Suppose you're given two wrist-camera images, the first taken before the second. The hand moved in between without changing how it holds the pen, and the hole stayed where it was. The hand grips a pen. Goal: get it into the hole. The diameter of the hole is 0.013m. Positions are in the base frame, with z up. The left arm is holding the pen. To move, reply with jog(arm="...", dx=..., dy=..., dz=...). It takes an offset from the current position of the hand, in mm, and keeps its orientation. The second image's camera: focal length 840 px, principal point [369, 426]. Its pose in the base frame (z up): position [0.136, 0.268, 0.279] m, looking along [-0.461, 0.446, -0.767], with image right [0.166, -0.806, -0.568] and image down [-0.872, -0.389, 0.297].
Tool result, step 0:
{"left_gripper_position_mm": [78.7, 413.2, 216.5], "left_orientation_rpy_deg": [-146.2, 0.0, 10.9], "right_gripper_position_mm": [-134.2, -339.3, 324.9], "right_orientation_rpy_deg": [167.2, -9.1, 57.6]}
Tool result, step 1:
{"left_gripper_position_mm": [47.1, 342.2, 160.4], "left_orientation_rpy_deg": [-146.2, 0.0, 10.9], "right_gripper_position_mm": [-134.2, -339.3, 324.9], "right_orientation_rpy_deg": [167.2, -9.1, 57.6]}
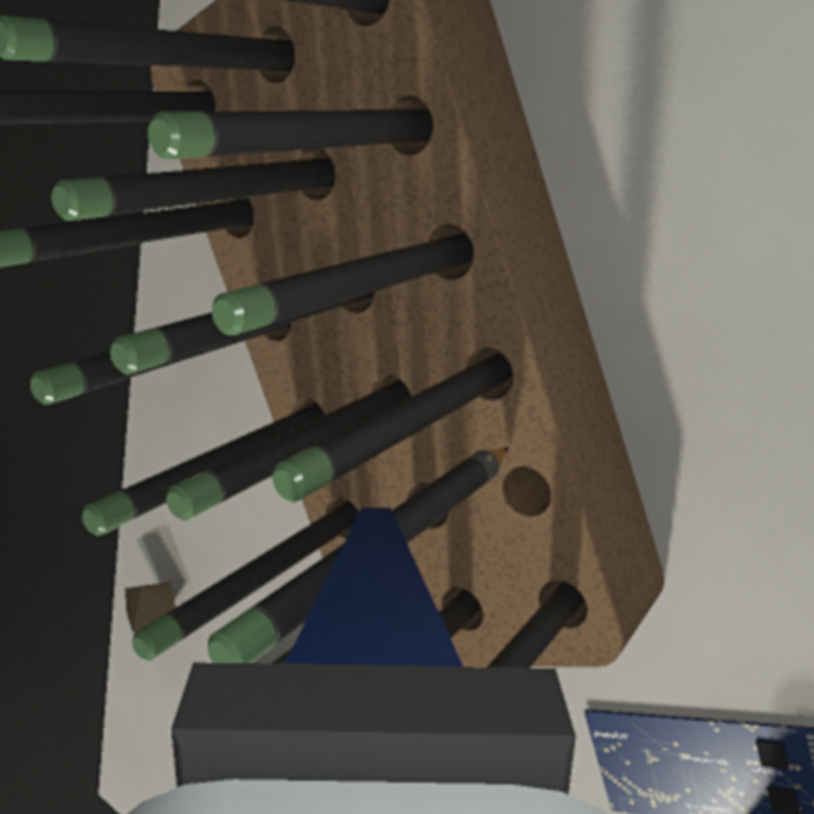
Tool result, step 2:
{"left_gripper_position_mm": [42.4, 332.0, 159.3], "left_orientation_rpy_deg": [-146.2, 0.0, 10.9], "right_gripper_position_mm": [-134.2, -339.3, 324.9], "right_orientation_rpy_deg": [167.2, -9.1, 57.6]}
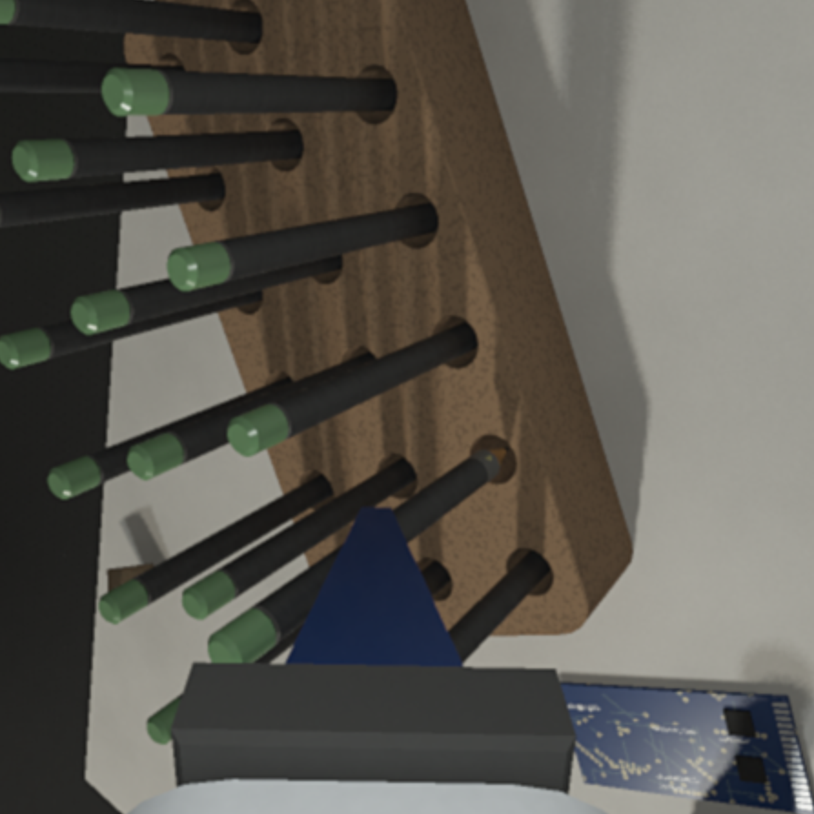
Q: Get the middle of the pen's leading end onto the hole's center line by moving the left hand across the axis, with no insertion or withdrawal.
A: jog(arm="left", dx=-4.7, dy=3.1, dz=0.0)

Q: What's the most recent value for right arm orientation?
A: [167.2, -9.1, 57.6]

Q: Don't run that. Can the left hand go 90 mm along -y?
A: jog(arm="left", dx=0.0, dy=-90.0, dz=0.0)
